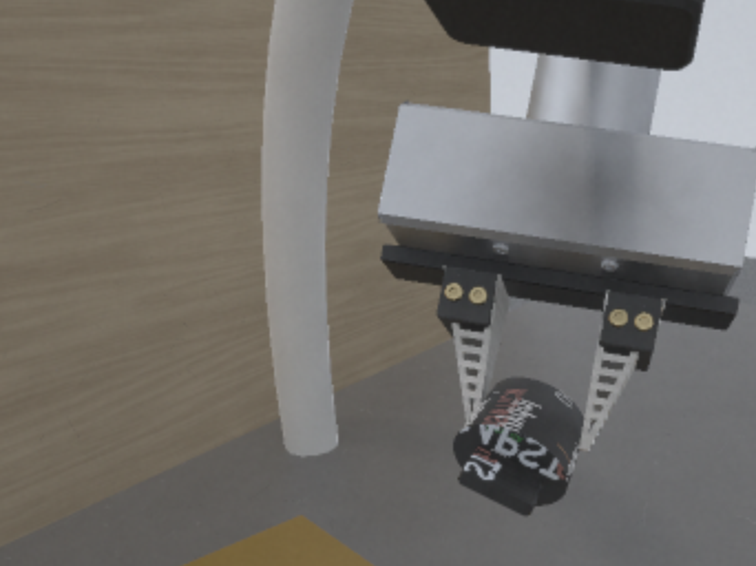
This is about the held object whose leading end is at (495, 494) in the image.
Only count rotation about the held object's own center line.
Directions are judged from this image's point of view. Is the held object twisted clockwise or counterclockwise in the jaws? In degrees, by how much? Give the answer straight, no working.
18° clockwise

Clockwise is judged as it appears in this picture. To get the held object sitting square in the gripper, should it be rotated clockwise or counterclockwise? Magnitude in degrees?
18° counterclockwise

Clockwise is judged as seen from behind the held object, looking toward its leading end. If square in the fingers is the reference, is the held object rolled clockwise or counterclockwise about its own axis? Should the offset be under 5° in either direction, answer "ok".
Counterclockwise

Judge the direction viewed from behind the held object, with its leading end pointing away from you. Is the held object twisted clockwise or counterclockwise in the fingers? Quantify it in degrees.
18° counterclockwise
